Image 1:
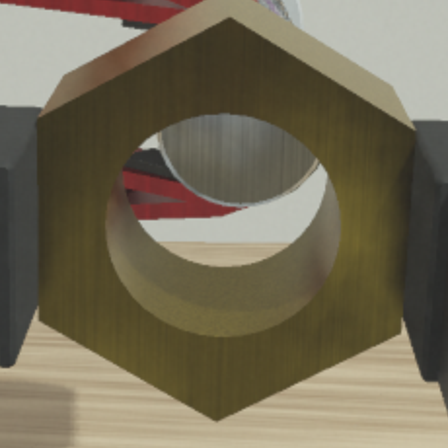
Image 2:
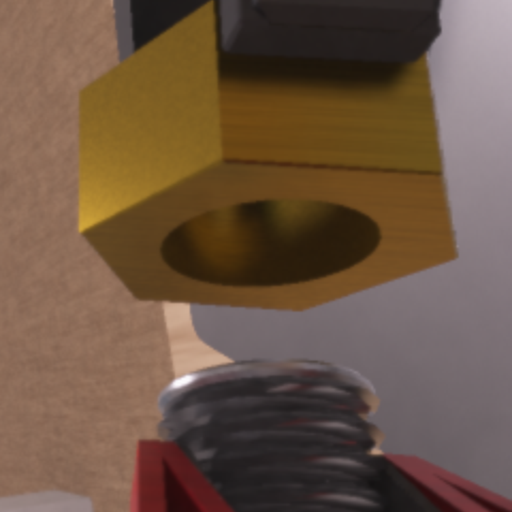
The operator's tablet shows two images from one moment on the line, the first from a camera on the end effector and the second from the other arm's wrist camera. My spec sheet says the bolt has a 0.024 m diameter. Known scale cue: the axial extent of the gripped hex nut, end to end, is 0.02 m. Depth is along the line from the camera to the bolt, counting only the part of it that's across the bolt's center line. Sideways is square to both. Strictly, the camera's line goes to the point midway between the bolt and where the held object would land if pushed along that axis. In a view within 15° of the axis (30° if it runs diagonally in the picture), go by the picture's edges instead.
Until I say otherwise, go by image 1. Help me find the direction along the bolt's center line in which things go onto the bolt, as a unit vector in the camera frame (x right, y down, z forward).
[-0.02, -0.23, 0.97]
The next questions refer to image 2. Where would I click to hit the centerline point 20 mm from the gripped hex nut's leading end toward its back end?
(256,103)
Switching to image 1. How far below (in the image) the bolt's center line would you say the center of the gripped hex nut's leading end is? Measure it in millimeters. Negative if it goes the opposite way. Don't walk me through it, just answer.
+1.3
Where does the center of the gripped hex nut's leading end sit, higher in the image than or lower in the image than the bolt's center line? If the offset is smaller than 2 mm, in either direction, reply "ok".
ok
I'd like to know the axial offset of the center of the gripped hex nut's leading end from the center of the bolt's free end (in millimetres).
17.5 mm
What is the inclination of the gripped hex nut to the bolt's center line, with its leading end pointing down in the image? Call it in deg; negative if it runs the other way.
-1
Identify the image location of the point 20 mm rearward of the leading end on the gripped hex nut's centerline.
(222,226)
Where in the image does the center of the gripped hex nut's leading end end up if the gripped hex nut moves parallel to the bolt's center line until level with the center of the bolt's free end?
(221,134)
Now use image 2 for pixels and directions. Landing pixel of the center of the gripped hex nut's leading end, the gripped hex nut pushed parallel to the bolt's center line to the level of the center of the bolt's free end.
(282,385)
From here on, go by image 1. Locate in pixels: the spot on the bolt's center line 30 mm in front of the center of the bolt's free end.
(253,190)
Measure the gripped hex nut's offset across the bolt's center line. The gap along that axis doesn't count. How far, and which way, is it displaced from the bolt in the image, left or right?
2.8 mm left
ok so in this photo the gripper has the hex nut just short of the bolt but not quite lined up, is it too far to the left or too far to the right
too far to the left
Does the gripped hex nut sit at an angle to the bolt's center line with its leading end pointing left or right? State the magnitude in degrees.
right, 2 degrees
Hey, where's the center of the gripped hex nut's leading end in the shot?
(224,170)
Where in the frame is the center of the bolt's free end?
(242,125)
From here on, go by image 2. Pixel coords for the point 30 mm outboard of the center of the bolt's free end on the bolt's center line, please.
(239,168)
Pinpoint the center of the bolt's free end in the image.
(261,392)
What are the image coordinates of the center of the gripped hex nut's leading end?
(267,246)
